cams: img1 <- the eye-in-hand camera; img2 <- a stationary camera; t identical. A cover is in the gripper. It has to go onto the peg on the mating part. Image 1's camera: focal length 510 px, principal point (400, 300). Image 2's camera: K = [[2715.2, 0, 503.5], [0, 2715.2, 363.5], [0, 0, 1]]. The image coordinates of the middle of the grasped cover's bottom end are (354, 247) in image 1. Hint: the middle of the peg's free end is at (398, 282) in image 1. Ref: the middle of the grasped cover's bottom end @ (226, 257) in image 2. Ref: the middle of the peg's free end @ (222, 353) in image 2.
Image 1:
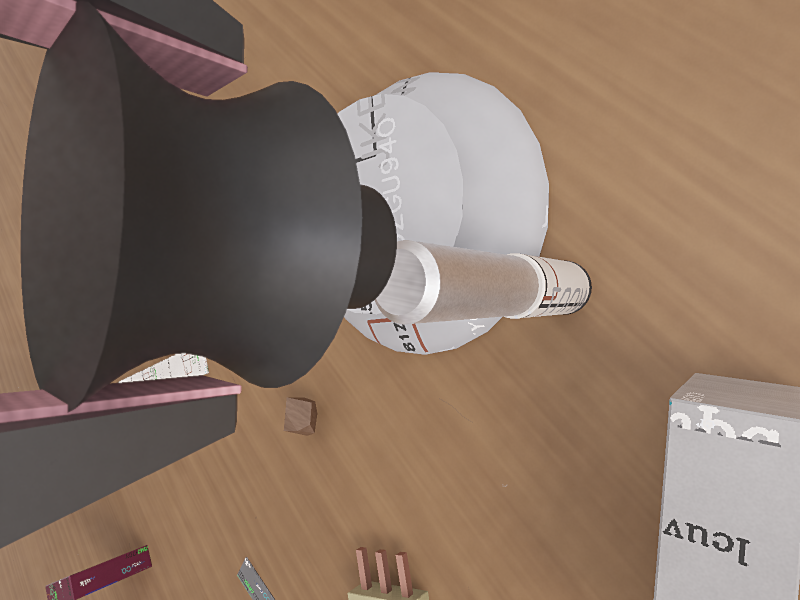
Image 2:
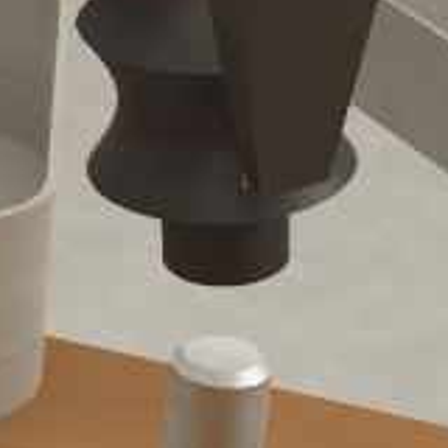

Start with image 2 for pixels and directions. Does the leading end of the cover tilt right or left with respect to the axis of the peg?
Right
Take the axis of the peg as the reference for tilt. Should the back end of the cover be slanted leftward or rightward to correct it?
It should be slanted rightward.
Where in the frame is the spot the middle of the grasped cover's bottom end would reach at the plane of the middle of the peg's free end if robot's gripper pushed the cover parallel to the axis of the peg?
(217, 337)
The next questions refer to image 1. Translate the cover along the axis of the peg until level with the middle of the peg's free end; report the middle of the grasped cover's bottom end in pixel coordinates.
(405, 253)
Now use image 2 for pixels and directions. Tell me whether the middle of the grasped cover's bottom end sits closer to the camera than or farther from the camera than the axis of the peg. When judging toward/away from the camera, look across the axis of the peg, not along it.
Farther
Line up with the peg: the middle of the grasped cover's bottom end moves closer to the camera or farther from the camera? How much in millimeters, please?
Closer, 6.1 mm
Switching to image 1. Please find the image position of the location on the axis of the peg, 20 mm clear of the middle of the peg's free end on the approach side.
(330, 279)
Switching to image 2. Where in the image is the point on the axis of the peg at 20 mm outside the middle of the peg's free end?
(234, 251)
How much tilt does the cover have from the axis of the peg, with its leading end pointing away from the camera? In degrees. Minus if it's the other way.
3
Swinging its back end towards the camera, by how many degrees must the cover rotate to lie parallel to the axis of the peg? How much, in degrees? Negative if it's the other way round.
-3
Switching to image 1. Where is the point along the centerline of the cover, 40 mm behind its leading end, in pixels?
(109, 219)
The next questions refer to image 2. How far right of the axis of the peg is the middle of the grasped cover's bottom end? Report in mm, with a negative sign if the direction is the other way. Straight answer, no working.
-1.2
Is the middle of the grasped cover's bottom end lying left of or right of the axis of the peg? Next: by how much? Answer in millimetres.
Left, 1.2 mm
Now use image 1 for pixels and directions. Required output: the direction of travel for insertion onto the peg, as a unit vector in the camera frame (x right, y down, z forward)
[0.59, -0.01, 0.81]
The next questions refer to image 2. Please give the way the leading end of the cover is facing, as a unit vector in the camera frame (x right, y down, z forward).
[-0.01, 0.86, 0.51]
